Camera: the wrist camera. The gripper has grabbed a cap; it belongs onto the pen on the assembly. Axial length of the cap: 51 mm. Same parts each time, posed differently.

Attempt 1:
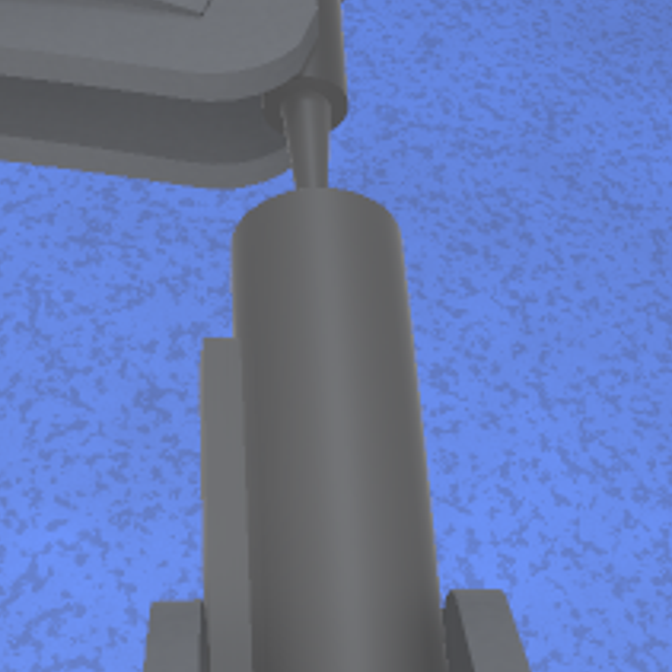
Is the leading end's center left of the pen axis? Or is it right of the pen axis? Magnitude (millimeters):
0 mm

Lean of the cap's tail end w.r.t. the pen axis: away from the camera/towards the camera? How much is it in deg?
0°

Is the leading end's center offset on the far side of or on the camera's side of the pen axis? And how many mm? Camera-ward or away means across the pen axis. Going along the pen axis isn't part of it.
0 mm
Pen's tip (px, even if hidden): [313, 204]

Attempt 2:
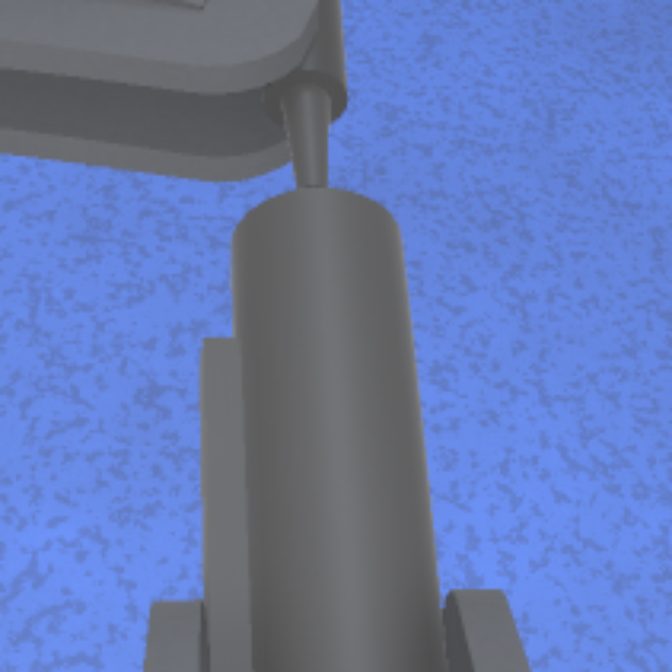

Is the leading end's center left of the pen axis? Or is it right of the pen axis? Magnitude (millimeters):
0 mm

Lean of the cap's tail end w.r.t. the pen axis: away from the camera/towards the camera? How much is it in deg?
0°

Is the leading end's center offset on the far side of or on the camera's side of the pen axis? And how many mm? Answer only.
0 mm
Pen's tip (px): [312, 196]

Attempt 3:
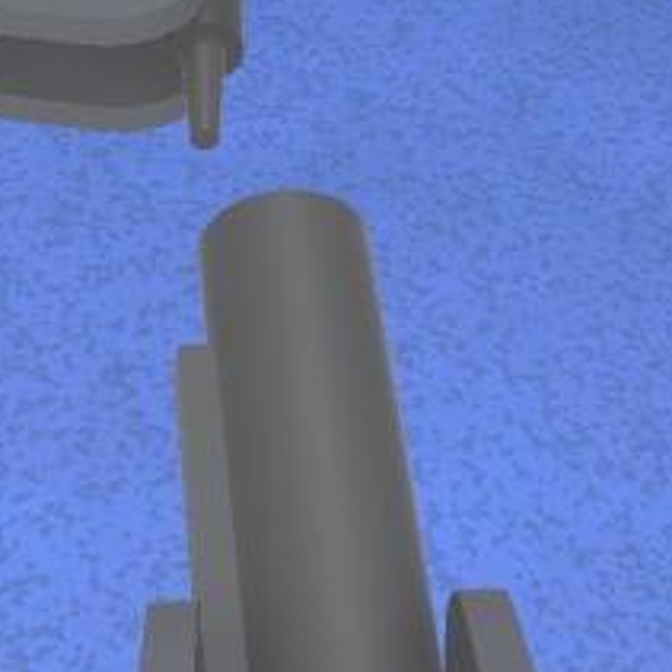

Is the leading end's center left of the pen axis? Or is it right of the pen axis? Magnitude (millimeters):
Right, 5 mm

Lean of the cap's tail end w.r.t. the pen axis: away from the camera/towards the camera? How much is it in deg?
0°

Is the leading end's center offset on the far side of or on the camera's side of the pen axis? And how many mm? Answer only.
Camera's side, 1 mm
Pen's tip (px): [204, 140]

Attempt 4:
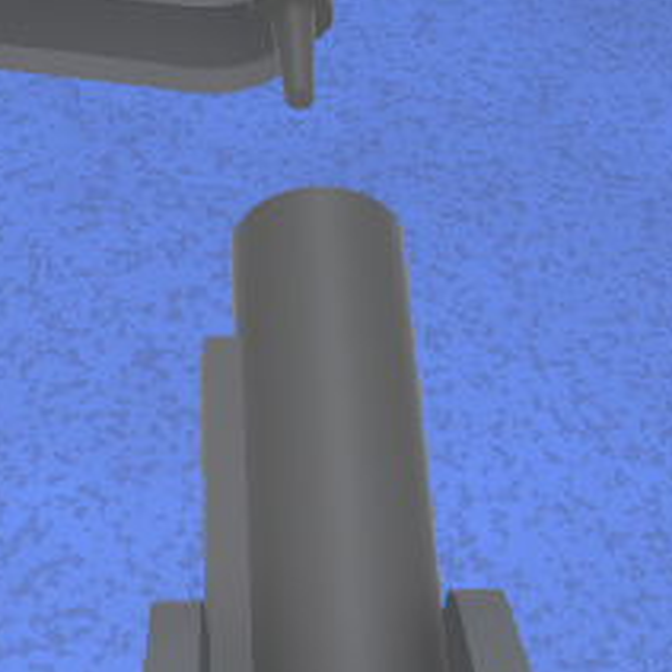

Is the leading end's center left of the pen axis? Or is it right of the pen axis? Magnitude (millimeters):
0 mm

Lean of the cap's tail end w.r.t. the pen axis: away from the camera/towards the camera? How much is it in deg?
0°

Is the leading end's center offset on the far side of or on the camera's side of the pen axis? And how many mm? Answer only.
0 mm
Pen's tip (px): [299, 100]

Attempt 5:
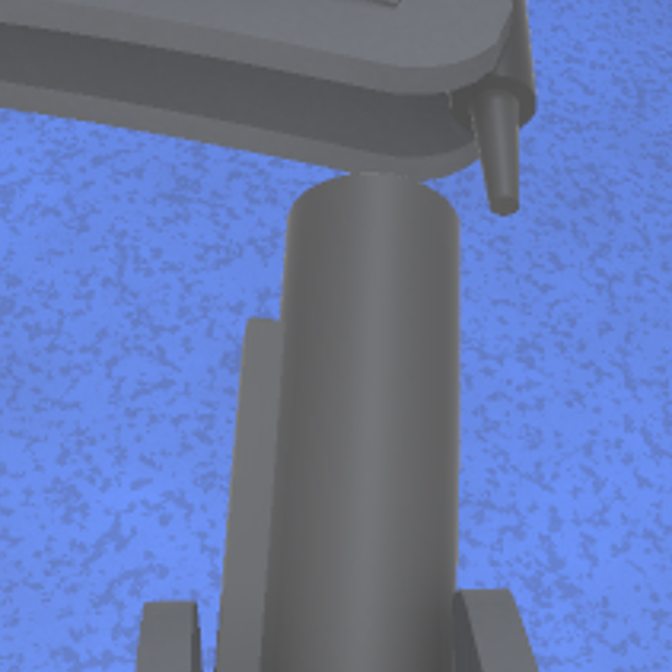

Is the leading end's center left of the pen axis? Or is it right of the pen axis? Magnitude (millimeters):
Left, 9 mm

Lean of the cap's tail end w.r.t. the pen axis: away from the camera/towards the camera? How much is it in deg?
Away, 2°

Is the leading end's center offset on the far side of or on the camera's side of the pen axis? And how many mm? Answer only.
Camera's side, 2 mm
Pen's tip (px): [504, 206]

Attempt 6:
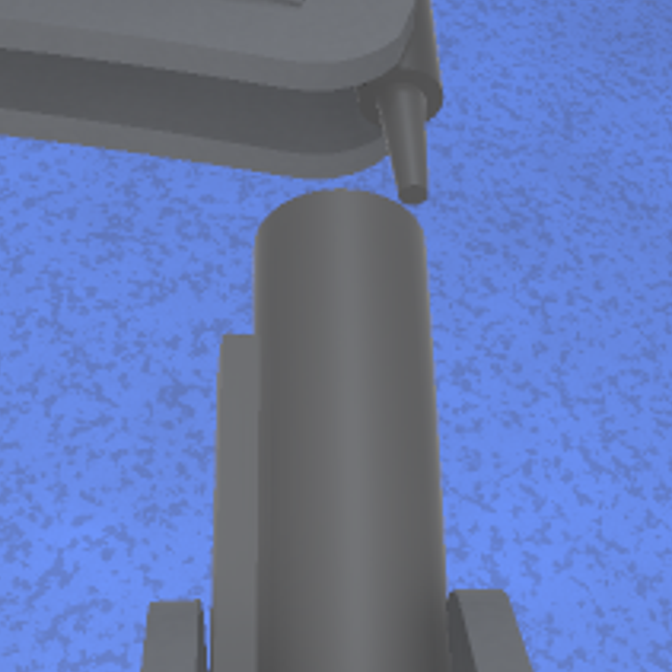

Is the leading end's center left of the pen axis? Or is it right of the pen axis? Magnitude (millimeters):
Left, 6 mm

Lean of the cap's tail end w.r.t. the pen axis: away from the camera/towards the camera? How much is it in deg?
Towards, 1°
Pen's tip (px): [413, 195]

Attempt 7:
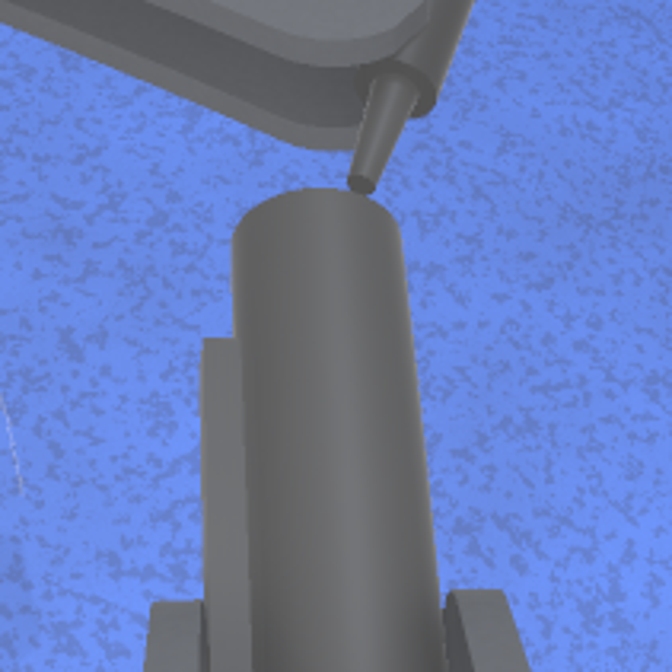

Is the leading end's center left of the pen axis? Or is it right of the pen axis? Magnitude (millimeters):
Left, 2 mm

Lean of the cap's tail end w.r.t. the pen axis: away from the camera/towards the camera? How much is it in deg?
Towards, 7°

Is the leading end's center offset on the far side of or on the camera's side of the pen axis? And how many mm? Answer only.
0 mm
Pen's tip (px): [360, 185]

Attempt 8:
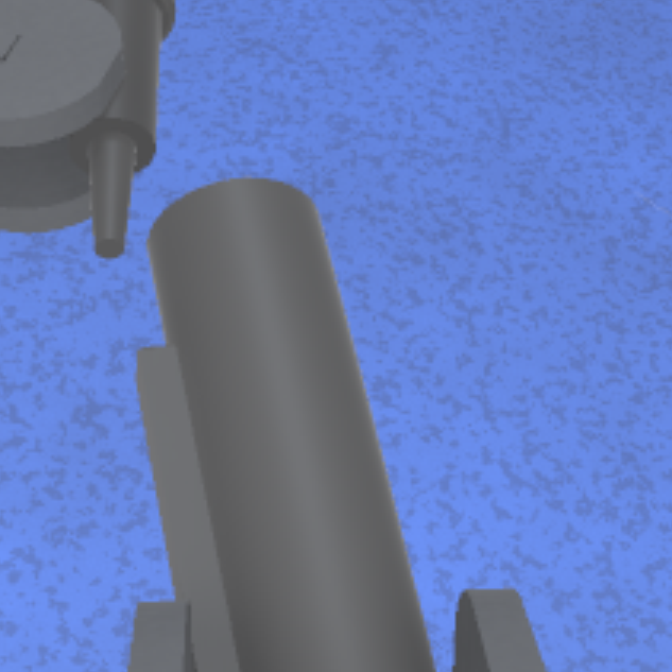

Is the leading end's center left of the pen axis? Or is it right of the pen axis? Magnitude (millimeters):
Right, 9 mm

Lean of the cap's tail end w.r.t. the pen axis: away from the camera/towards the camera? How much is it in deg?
Away, 3°

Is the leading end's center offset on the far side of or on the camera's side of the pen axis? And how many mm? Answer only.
Camera's side, 3 mm
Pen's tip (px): [109, 249]
